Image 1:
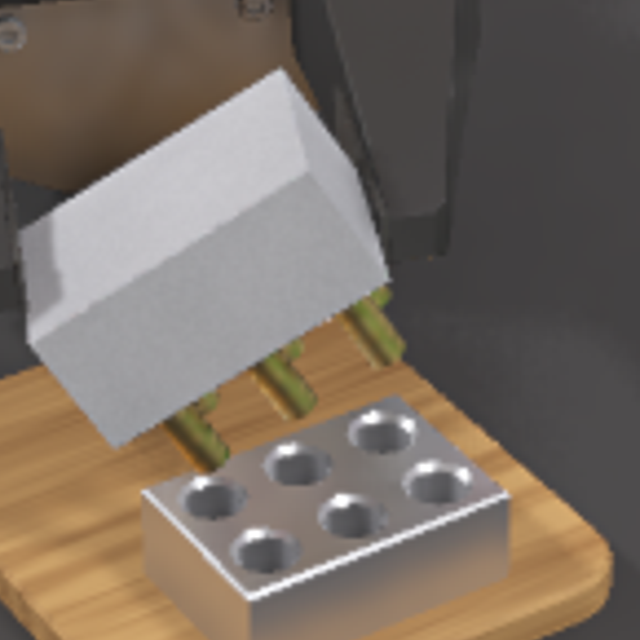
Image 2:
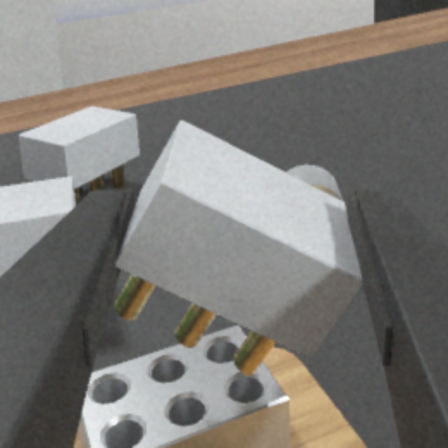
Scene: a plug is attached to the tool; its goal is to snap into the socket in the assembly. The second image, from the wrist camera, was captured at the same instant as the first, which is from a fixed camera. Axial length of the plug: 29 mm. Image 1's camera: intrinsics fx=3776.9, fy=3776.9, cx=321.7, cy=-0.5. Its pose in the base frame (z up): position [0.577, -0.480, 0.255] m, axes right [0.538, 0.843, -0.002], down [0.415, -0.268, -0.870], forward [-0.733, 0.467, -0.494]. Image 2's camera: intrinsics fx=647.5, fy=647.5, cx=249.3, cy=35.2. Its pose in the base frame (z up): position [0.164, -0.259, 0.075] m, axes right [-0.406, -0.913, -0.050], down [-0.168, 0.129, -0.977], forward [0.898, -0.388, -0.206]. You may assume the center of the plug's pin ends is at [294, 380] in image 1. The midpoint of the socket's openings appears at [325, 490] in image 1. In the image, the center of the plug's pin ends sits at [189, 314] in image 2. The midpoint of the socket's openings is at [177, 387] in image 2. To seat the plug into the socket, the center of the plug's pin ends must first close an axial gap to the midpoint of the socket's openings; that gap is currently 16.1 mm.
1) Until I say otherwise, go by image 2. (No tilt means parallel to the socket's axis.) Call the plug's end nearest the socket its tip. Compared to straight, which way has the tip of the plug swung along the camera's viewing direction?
Away from the camera
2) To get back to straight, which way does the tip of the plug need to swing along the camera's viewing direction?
Toward the camera
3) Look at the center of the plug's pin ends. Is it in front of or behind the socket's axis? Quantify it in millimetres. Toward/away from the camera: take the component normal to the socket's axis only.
in front, 1 mm
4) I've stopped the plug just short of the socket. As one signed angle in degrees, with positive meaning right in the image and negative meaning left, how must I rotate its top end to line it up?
-30°
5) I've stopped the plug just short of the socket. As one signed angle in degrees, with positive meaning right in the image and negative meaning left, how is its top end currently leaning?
30°
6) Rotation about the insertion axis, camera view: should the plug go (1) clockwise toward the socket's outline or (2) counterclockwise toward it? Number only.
2
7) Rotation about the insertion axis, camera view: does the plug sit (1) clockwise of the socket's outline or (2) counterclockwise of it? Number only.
1
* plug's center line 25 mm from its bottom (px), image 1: [177, 229]
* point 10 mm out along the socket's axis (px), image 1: [325, 422]
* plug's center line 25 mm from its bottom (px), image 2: [253, 211]
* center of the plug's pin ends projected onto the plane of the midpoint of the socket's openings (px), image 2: [195, 388]
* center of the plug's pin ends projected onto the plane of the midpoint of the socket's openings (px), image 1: [294, 491]
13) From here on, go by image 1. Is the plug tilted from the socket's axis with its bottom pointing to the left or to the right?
right
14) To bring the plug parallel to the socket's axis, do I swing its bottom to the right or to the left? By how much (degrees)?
left, 32°
